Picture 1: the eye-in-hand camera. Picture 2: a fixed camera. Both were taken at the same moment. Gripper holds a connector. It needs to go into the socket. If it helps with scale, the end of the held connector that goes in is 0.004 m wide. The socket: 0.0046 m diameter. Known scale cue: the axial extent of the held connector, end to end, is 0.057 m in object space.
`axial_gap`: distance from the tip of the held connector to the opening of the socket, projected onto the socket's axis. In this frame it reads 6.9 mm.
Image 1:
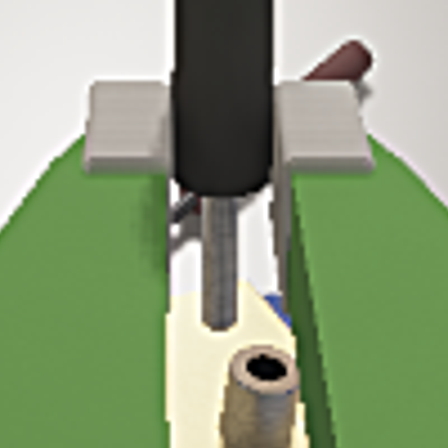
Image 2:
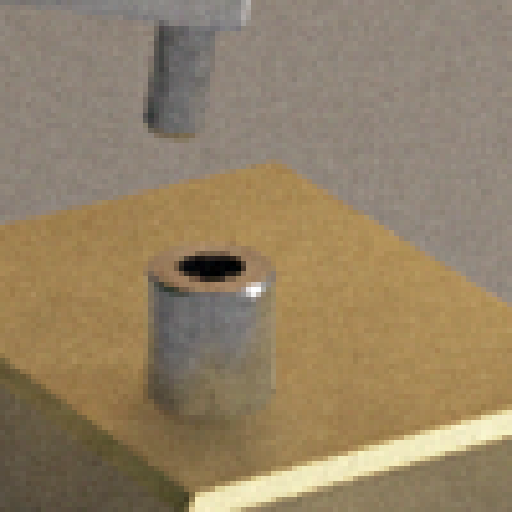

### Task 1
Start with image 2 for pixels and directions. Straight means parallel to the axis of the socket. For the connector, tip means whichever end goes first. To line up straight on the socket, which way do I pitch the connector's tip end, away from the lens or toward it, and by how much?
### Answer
Away from the lens, 7°
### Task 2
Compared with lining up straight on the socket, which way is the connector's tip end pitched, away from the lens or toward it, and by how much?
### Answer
Toward the lens, 7°
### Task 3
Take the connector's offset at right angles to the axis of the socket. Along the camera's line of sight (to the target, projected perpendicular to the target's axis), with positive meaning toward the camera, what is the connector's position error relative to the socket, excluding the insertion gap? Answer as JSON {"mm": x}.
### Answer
{"mm": -6.1}
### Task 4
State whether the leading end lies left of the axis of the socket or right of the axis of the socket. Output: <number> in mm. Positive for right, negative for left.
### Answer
-2.6
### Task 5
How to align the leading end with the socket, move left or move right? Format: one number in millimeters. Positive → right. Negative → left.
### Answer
2.6
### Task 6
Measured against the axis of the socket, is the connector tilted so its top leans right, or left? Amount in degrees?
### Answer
Right, 7°
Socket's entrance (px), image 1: (266, 368)
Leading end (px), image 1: (219, 325)
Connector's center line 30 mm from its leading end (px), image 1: (222, 70)
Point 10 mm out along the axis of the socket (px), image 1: (279, 296)
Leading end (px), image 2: (172, 134)
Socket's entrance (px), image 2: (211, 267)
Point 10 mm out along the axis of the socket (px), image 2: (211, 126)
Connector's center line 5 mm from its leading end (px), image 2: (182, 61)
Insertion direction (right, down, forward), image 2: [-0.04, 0.90, 0.44]
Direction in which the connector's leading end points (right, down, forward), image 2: [-0.16, 0.94, 0.31]
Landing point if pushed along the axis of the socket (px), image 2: (172, 230)
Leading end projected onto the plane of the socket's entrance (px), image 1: (211, 375)
